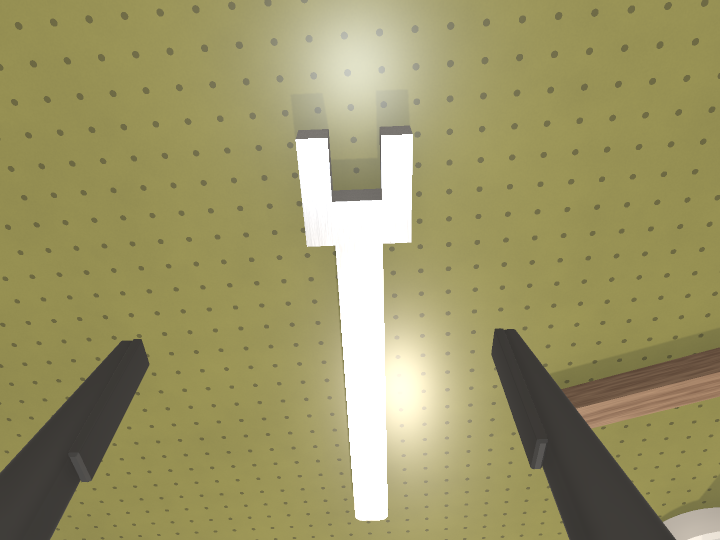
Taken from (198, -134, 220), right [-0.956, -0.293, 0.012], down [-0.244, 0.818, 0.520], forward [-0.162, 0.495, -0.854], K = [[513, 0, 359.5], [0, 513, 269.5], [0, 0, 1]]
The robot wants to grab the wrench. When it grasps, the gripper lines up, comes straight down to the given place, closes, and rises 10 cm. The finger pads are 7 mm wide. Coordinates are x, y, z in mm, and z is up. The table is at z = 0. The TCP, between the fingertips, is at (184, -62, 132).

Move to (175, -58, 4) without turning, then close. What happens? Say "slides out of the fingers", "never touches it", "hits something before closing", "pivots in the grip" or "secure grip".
pivots in the grip
